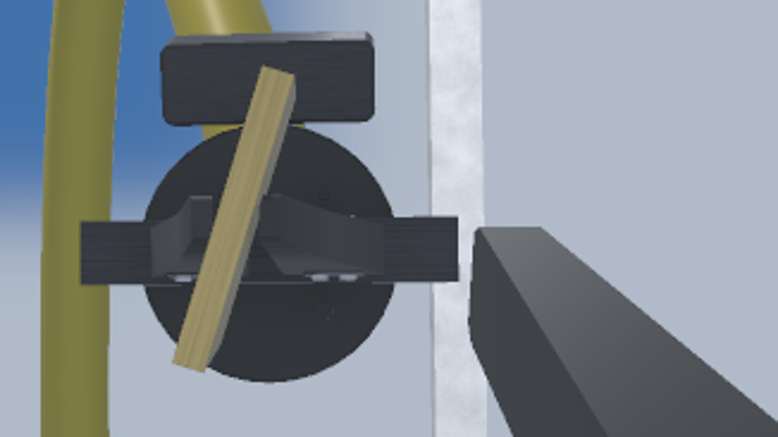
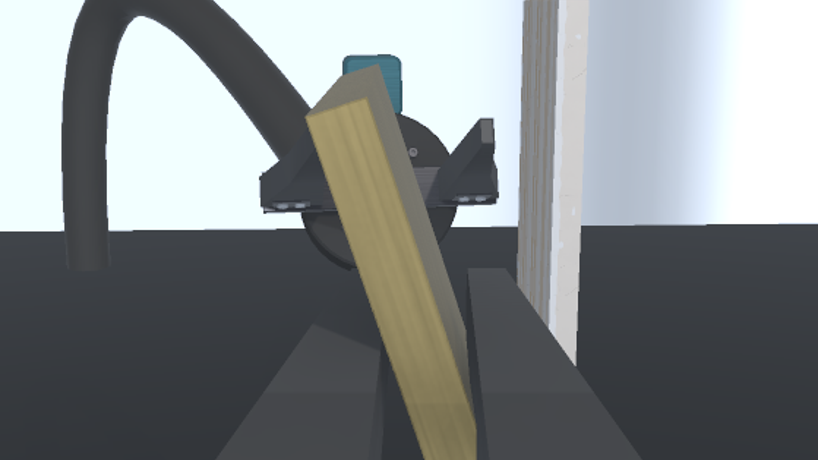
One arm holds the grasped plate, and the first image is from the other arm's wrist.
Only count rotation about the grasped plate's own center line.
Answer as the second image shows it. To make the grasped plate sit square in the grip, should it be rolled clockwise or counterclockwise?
clockwise
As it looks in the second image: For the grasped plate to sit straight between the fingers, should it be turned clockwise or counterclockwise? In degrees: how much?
18 deg clockwise
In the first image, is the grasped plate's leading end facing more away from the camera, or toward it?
toward
